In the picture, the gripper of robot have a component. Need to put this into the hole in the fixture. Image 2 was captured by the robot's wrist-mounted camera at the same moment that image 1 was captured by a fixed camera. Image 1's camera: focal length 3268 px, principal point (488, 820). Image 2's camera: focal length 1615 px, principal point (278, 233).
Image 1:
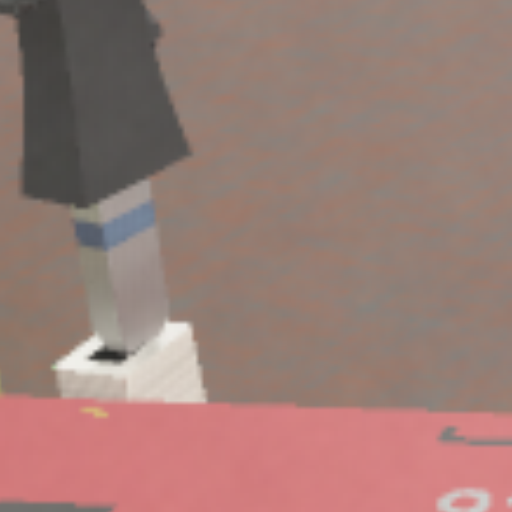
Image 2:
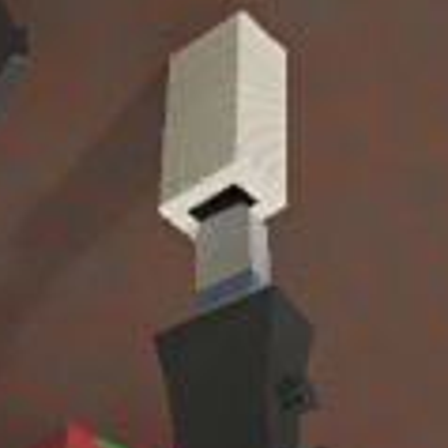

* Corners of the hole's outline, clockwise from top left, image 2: (185, 211), (235, 181), (259, 202), (209, 231)
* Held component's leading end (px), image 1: (134, 341)
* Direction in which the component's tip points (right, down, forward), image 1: [0.10, 0.85, 0.52]
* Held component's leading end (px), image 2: (231, 217)
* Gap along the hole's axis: 0.5 mm
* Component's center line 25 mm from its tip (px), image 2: (235, 406)
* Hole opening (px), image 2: (222, 207)
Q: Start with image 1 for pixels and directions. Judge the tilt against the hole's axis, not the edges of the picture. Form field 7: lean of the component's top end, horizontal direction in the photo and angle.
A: Right, 2°
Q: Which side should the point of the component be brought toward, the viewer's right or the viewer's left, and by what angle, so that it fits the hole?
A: The viewer's right, 2°
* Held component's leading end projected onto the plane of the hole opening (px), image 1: (135, 346)
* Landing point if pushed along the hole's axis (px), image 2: (231, 213)
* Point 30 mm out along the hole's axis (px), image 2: (214, 441)
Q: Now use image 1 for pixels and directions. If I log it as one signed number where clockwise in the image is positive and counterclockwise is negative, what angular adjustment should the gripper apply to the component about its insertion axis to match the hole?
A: -9°
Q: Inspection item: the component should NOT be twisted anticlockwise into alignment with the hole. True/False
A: False
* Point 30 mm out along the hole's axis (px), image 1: (57, 25)
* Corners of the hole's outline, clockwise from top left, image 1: (84, 360), (126, 327), (161, 331), (119, 364)
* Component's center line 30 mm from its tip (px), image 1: (81, 16)
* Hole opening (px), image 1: (123, 345)
